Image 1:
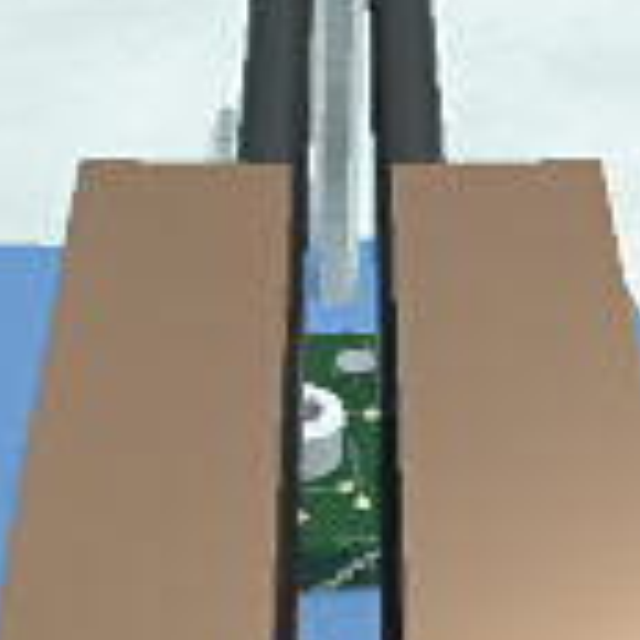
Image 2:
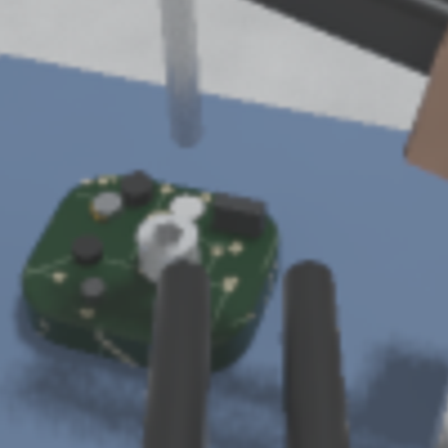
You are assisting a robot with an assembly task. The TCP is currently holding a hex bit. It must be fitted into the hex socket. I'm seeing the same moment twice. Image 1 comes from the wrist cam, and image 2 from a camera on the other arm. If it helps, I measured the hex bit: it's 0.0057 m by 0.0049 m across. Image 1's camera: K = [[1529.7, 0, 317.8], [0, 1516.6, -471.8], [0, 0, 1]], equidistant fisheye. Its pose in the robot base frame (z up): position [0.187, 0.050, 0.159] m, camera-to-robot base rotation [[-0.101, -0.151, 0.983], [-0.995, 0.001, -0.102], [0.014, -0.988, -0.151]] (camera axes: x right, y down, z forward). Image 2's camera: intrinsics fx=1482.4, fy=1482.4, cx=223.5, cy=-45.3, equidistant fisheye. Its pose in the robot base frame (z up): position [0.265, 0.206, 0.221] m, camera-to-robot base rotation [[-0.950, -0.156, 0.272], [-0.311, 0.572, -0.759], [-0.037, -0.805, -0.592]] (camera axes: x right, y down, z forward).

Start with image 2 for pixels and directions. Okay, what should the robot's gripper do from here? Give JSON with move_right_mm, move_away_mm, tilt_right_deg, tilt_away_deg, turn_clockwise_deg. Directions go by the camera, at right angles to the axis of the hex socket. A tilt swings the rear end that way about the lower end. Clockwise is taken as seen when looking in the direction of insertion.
{"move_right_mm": -5.0, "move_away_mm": -1.4, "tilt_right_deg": 0, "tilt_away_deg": 0, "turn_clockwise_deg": -7}
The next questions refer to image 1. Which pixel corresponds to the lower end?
[332, 296]
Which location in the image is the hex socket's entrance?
[300, 409]
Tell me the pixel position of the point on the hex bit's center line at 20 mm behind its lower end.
[335, 160]
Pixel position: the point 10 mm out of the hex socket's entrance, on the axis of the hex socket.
[301, 353]
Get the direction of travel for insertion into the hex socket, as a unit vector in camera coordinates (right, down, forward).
[-0.01, 0.99, 0.15]
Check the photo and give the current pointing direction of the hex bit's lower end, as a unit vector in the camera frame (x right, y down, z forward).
[-0.01, 0.99, 0.15]
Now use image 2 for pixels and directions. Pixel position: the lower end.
[187, 138]
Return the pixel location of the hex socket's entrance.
[167, 233]
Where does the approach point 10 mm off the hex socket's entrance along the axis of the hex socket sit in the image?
[163, 196]
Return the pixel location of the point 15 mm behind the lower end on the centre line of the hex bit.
[182, 73]
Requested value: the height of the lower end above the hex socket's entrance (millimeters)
22
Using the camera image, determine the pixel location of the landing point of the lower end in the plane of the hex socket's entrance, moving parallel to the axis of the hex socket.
[193, 226]
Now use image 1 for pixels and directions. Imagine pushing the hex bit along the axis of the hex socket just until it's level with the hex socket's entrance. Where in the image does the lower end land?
[329, 428]
